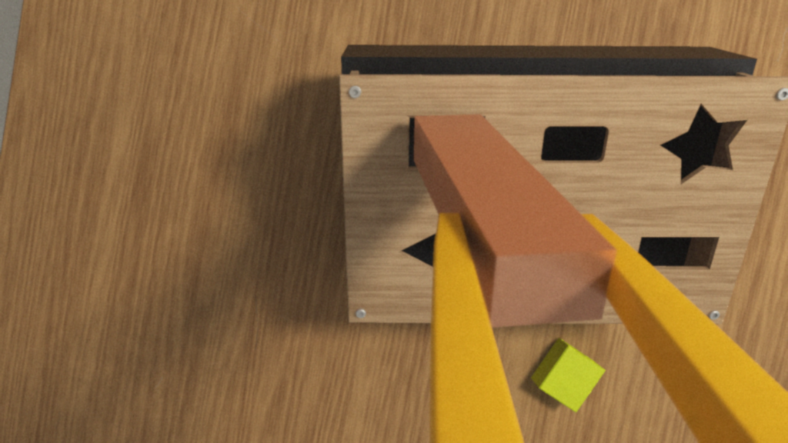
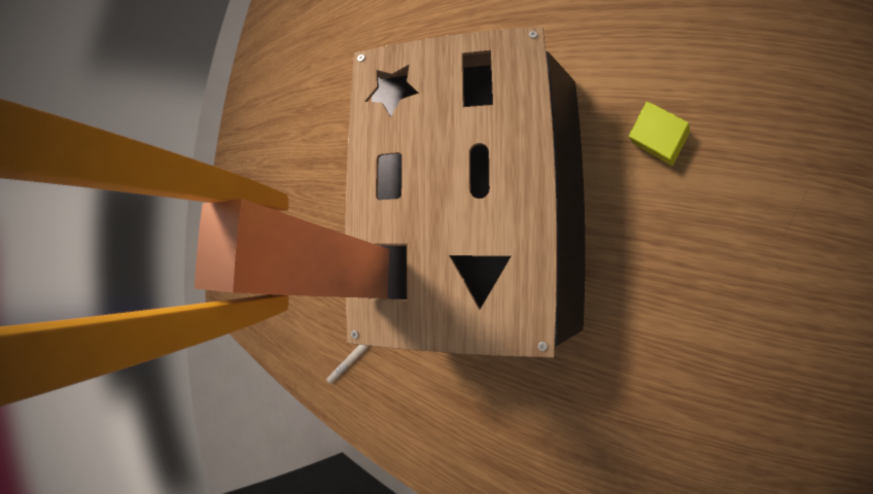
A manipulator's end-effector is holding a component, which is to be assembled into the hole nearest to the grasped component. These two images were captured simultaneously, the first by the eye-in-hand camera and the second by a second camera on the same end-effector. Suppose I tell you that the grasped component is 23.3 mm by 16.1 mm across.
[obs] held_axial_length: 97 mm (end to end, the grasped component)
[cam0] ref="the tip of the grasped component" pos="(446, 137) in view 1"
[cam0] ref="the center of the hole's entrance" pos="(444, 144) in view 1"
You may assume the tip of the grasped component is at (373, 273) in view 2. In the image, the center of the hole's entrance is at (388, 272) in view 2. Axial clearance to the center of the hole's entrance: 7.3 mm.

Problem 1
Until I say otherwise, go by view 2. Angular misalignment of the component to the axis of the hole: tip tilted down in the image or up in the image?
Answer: Down
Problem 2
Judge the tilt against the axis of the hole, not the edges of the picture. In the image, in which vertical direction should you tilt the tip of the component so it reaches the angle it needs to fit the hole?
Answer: Up
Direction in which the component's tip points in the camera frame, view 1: [-0.12, -0.44, 0.89]
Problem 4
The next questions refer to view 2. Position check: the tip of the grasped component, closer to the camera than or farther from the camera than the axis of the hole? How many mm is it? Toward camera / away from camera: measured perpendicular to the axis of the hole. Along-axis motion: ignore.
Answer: 4.7 mm farther
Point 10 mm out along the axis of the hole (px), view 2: (379, 273)
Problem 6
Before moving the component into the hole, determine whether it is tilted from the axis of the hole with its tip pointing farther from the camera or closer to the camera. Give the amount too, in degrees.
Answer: 2° farther
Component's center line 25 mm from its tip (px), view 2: (347, 269)
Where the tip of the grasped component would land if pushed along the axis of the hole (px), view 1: (445, 131)
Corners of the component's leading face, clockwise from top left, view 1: (414, 115), (480, 114), (477, 157), (413, 160)
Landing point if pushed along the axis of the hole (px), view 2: (379, 272)
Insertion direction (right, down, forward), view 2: [0.27, 0.00, 0.96]
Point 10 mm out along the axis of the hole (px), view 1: (447, 152)
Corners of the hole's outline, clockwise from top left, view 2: (370, 245), (406, 245), (406, 300), (370, 298)
